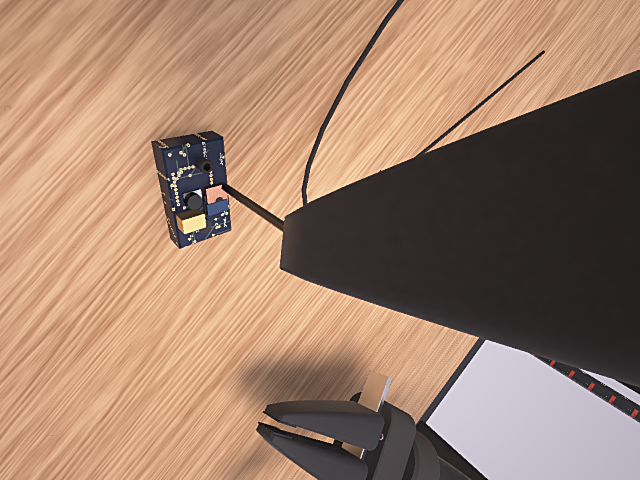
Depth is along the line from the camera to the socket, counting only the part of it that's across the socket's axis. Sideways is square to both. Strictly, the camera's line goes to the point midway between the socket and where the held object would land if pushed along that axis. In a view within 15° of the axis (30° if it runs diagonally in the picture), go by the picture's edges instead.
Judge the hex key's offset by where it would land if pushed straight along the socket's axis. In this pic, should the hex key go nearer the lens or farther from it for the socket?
Nearer
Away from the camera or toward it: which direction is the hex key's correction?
Toward the camera.
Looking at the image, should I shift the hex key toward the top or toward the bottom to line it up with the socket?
Shift it toward the top of the image.
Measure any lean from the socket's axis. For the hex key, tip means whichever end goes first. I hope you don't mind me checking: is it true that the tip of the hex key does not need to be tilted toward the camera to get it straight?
No
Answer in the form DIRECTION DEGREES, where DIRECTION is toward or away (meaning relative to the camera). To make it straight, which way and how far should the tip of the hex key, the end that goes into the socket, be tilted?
toward 7
